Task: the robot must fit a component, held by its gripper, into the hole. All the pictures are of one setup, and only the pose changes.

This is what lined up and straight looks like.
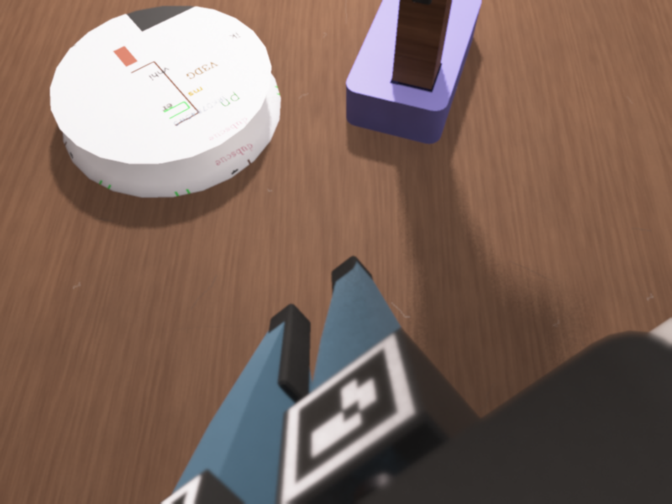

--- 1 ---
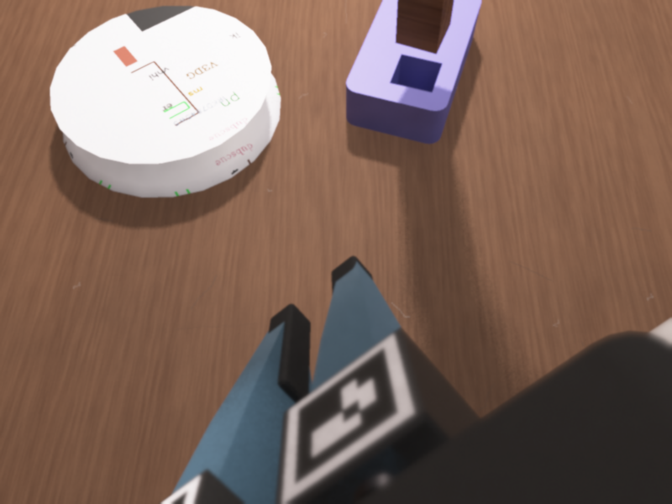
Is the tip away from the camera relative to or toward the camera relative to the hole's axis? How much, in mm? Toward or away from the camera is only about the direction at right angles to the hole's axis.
away, 2.1 mm
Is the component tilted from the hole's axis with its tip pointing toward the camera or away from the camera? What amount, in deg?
away, 4 degrees

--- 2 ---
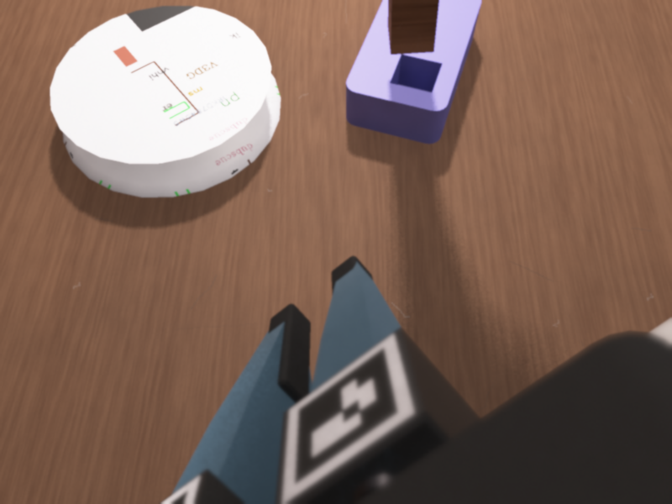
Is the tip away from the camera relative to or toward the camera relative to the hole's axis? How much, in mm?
away, 0.6 mm

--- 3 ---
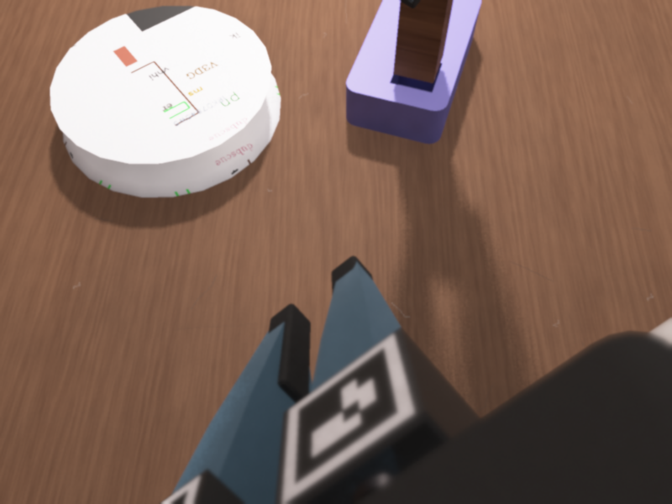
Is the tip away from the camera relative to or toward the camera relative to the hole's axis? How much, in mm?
toward, 0.2 mm
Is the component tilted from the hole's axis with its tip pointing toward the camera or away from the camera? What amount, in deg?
0 degrees

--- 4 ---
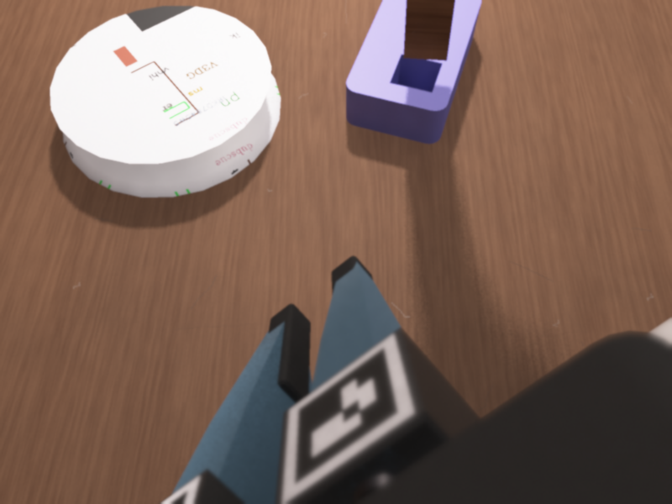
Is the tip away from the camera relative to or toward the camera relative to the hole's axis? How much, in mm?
toward, 0.5 mm
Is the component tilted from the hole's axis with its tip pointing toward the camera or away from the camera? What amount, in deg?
away, 4 degrees

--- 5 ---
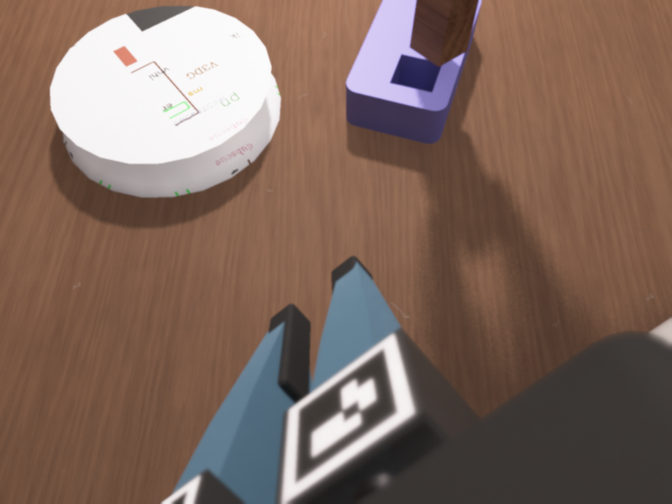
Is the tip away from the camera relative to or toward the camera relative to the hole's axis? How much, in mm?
away, 8.5 mm
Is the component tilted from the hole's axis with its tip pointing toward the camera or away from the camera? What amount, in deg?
toward, 7 degrees

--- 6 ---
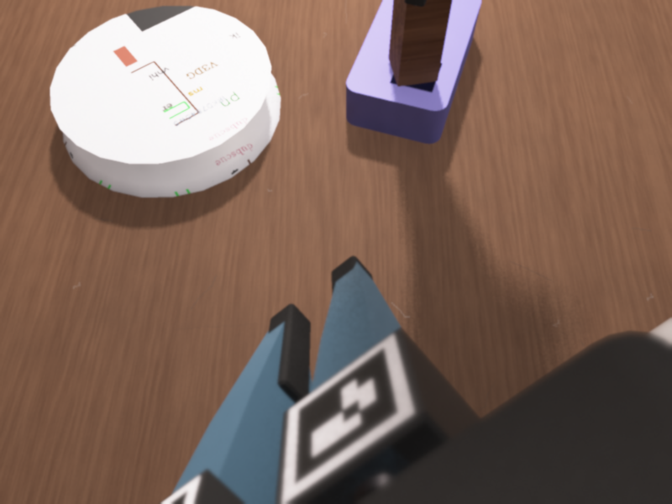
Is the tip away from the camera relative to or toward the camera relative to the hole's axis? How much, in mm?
away, 0.2 mm
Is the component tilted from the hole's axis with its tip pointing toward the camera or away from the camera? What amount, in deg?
0 degrees

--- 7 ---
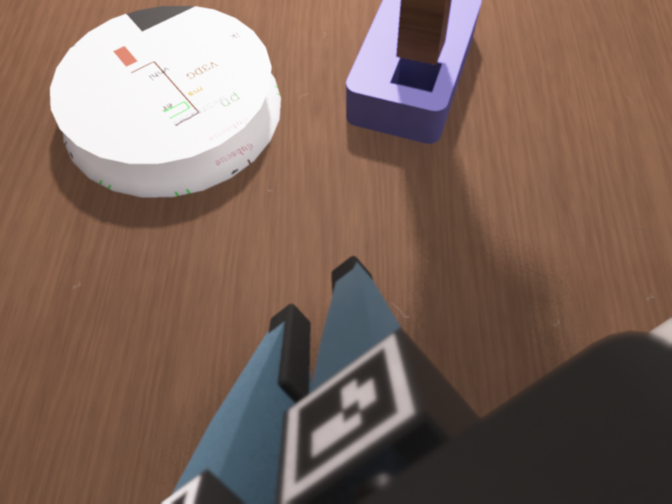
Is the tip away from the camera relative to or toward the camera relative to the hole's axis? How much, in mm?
away, 6.3 mm
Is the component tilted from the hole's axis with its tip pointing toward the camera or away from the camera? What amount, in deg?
toward, 7 degrees
